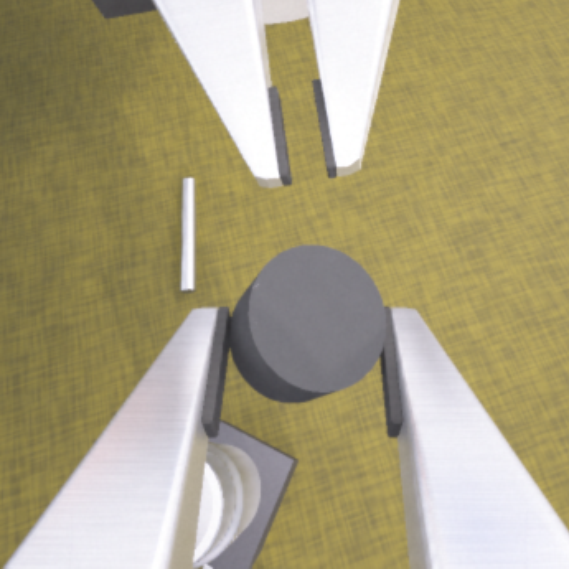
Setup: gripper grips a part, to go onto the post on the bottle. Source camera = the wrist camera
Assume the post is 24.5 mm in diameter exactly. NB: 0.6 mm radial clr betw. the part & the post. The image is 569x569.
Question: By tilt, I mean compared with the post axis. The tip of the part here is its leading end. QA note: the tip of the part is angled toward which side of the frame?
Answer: Left

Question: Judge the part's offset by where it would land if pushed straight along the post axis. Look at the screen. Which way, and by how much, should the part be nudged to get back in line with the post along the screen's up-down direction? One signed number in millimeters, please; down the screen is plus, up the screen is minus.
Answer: +34 mm

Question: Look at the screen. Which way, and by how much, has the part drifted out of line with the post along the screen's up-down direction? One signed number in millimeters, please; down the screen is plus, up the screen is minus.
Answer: -34 mm

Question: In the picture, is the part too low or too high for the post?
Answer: It's too high in the picture.

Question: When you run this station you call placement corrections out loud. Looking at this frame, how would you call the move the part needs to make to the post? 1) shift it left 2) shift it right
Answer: 1
